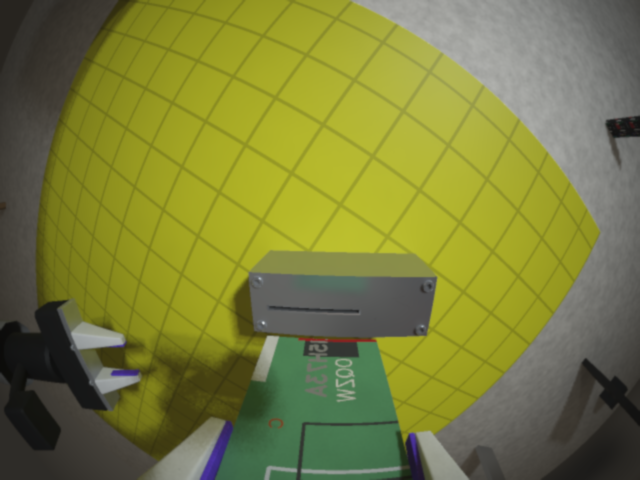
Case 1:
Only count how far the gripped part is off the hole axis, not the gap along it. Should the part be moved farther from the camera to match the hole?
Yes
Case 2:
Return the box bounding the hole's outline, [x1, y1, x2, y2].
[267, 306, 359, 314]
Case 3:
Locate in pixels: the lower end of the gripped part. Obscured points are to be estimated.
[321, 339]
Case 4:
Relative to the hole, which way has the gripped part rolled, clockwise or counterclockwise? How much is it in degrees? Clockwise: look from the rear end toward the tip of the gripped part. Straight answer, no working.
Clockwise, 1°
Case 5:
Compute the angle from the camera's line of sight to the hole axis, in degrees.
29°
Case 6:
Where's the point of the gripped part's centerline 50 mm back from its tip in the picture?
[318, 419]
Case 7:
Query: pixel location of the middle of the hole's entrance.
[312, 310]
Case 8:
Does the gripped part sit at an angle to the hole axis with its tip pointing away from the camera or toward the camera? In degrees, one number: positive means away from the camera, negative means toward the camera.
0
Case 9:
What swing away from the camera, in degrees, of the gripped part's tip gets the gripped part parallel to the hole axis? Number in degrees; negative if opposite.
0
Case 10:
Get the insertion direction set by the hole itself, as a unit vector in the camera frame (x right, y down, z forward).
[0.08, -0.22, 0.97]
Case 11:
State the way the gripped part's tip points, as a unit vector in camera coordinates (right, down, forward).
[0.03, -0.22, 0.97]
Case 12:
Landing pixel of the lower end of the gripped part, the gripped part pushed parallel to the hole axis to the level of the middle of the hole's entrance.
[325, 310]
